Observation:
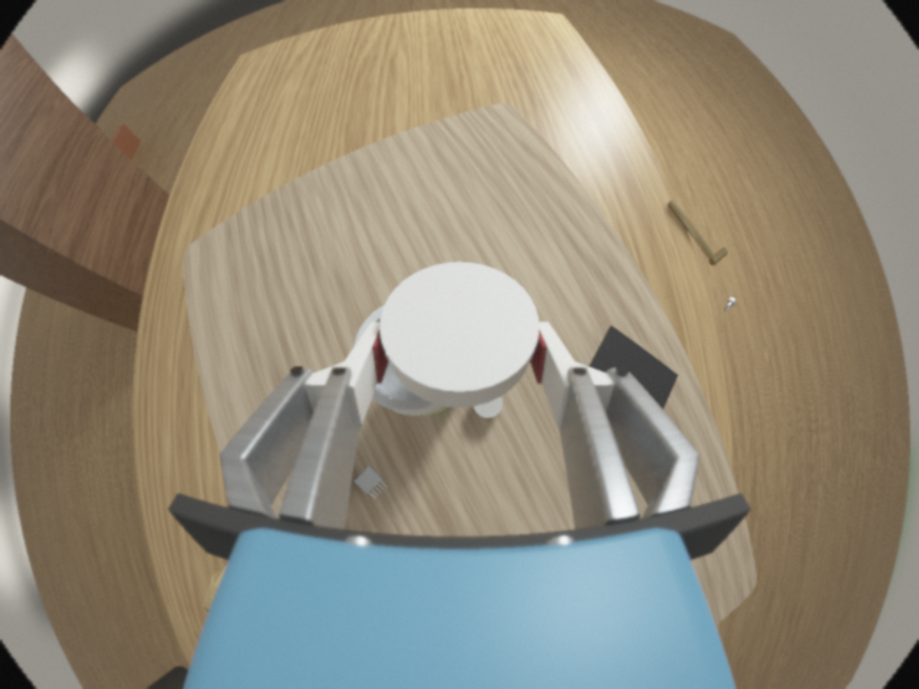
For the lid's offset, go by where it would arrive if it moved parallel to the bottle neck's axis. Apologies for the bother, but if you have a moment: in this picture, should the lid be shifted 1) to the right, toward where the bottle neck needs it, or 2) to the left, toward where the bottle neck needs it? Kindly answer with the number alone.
2

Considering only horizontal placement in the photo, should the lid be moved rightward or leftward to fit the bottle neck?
It should be moved leftward.

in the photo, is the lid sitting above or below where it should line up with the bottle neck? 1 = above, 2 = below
1

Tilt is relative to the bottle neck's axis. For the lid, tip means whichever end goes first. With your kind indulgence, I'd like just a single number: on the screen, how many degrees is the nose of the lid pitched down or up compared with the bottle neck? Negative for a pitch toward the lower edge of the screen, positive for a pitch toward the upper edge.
-20°
